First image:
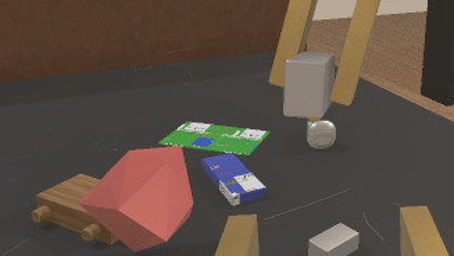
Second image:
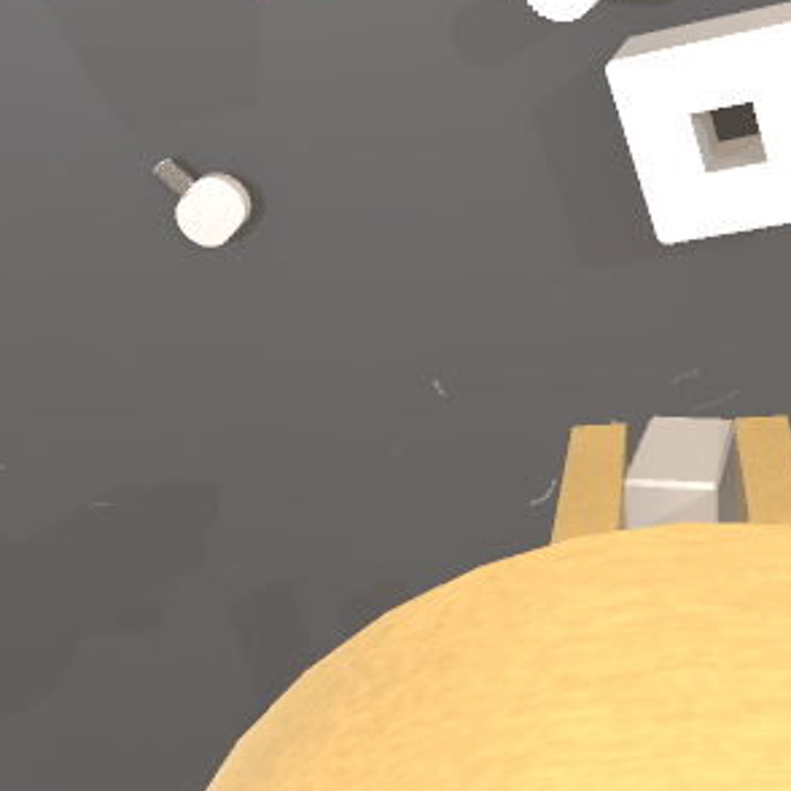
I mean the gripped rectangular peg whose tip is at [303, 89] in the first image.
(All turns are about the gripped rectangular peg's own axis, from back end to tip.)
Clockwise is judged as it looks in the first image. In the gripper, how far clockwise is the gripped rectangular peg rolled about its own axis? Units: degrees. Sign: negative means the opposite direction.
-12
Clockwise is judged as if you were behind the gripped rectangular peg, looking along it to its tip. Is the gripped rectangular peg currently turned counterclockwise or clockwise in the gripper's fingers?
clockwise
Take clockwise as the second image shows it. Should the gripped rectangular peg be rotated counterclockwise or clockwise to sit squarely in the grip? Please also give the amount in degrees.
counterclockwise, 12°
